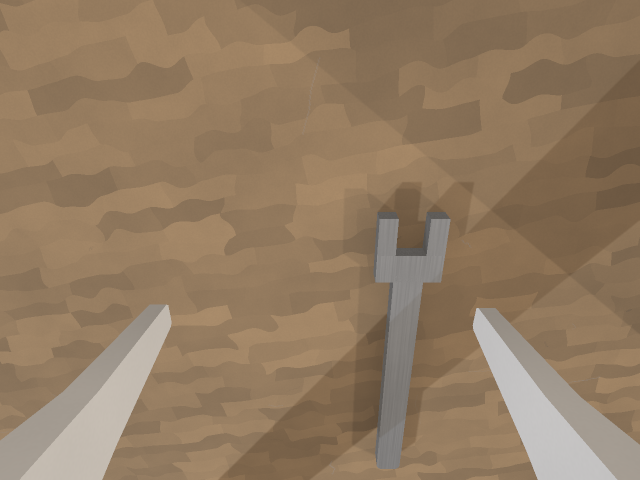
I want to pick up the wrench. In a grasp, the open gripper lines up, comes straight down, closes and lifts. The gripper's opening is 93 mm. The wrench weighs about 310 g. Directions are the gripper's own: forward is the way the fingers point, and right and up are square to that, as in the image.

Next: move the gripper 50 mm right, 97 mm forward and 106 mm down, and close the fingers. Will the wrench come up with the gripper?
Yes
